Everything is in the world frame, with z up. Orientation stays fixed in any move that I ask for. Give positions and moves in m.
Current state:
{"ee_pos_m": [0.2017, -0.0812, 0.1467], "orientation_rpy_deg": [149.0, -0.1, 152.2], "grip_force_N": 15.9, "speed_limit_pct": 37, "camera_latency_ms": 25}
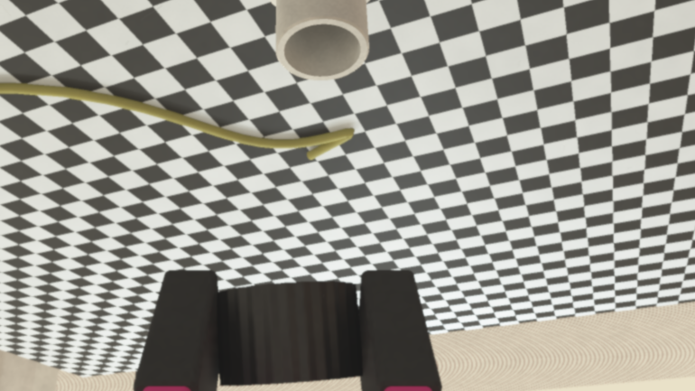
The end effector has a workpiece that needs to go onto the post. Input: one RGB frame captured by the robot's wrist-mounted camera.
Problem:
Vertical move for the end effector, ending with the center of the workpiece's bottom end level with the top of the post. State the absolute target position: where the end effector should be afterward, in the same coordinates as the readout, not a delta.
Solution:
[0.2017, -0.0812, 0.0914]

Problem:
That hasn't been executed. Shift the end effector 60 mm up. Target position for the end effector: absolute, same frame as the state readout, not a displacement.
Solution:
[0.2017, -0.0812, 0.2067]
